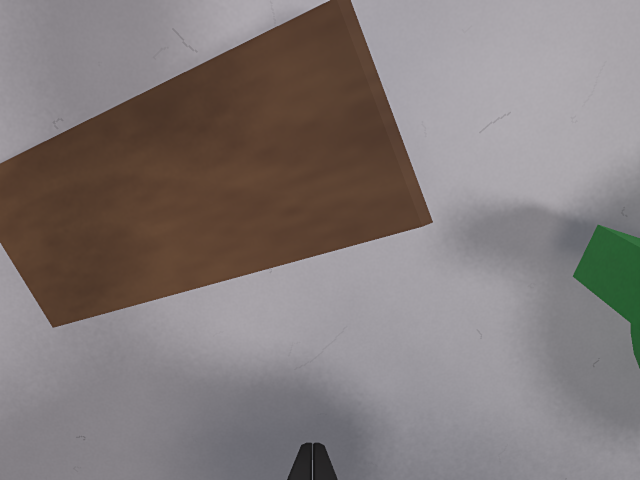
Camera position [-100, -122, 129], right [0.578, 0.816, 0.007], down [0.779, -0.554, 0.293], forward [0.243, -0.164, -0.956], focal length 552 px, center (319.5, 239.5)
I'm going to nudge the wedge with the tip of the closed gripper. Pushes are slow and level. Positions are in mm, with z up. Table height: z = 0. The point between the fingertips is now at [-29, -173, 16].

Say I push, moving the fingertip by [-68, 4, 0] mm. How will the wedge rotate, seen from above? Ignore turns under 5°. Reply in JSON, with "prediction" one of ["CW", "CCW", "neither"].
{"prediction": "CW"}

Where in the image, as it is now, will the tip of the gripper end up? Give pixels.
[142, 216]

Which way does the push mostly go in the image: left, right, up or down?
up

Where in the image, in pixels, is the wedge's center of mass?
[230, 168]
